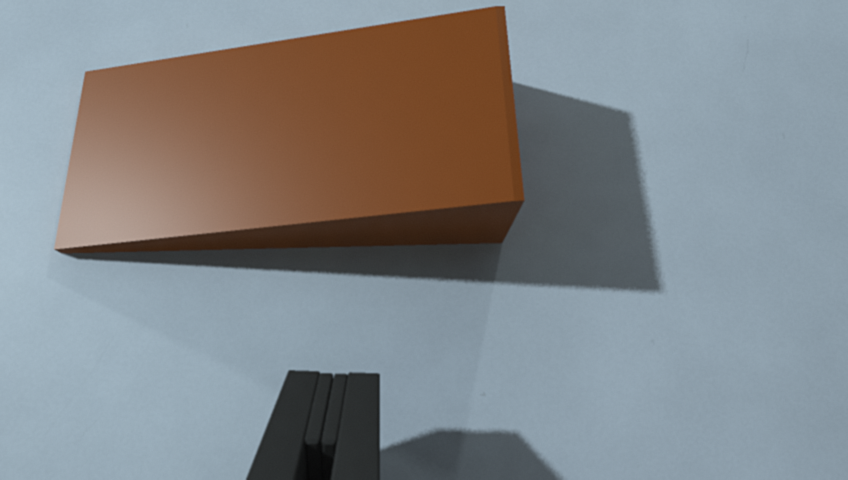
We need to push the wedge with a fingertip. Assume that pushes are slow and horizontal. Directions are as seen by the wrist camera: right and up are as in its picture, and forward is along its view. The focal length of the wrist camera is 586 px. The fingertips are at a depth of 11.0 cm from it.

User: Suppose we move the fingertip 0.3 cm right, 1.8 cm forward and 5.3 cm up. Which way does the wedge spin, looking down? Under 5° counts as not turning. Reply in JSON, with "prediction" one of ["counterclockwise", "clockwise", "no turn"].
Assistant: {"prediction": "counterclockwise"}
